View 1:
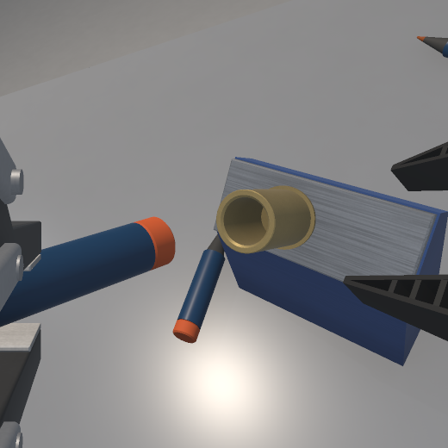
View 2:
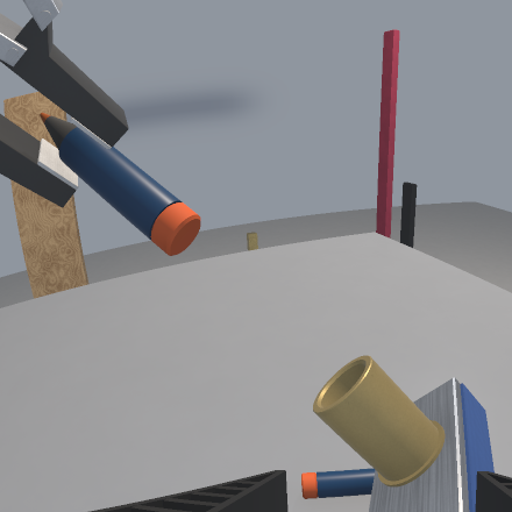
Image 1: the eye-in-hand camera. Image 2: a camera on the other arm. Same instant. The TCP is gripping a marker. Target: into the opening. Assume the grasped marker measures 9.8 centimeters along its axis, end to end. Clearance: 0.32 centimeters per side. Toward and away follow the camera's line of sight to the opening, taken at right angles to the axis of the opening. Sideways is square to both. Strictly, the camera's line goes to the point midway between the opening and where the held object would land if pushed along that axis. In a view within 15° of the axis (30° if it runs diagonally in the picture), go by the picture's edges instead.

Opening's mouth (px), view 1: [244, 221]
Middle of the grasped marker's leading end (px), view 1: [160, 240]
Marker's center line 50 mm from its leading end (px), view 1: [30, 283]
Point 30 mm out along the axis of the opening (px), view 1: [210, 224]
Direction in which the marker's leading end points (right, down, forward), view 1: [0.81, -0.19, 0.55]
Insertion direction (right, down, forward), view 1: [0.69, 0.01, 0.73]
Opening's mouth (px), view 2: [341, 383]
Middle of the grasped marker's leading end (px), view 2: [185, 237]
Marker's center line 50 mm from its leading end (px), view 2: [100, 165]
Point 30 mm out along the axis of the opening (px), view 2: [287, 327]
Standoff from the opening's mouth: 0.079 m
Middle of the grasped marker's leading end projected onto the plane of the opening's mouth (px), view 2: [337, 397]
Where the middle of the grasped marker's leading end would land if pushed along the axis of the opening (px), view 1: [264, 226]

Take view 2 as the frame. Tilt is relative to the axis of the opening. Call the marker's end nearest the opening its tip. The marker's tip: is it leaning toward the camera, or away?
toward

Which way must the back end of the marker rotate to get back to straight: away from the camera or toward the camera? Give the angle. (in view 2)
Toward the camera, 14.8°

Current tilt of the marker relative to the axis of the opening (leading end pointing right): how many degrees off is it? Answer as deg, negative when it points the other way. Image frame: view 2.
7.7

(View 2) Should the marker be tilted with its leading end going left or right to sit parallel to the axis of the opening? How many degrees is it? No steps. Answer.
Left, 7.7°

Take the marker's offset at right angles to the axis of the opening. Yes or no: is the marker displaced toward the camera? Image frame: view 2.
Yes

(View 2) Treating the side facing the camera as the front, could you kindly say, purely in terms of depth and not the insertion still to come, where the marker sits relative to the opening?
In front of it

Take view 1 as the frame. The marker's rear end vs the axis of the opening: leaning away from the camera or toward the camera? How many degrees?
Away, 14.0°

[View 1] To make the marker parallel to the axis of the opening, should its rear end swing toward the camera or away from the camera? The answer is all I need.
Toward

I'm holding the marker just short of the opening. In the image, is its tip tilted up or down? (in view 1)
Up

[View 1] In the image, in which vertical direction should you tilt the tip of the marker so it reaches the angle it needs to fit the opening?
Down
